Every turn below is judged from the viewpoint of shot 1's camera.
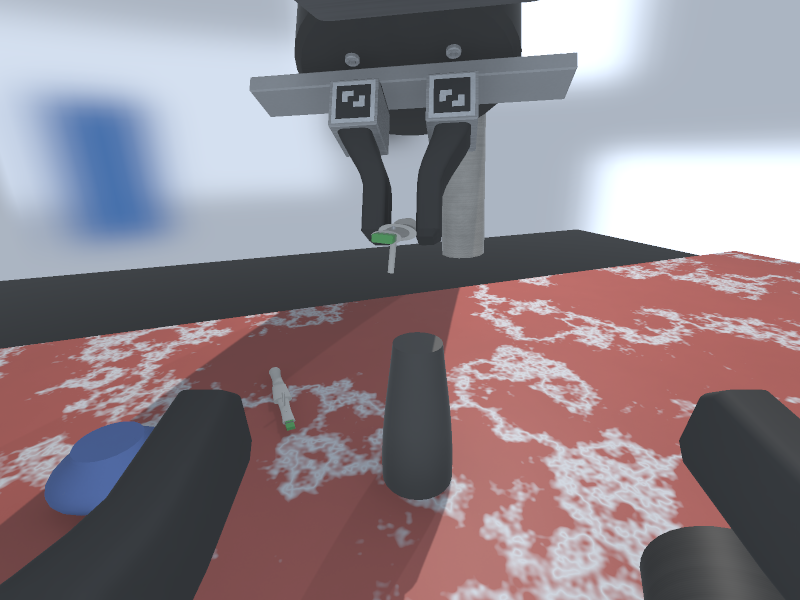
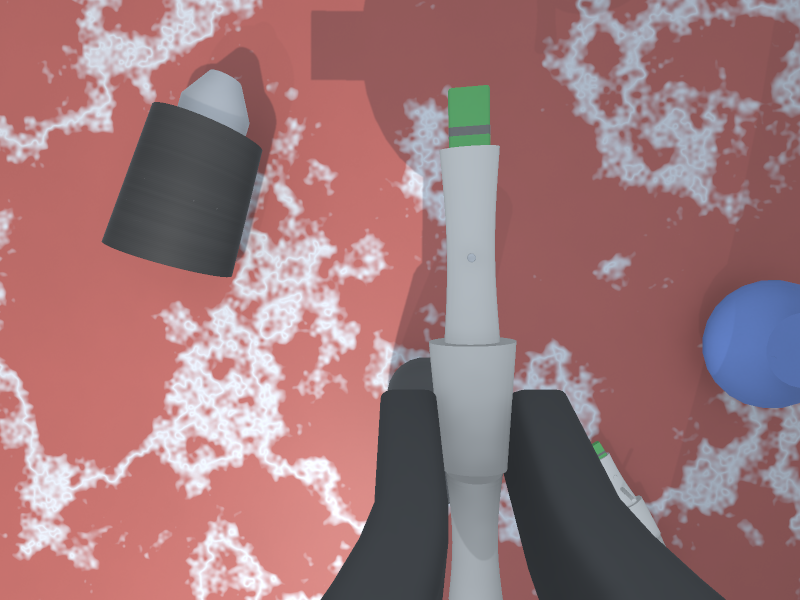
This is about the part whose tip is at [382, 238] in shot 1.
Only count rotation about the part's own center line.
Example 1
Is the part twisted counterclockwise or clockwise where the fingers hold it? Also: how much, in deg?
7° clockwise
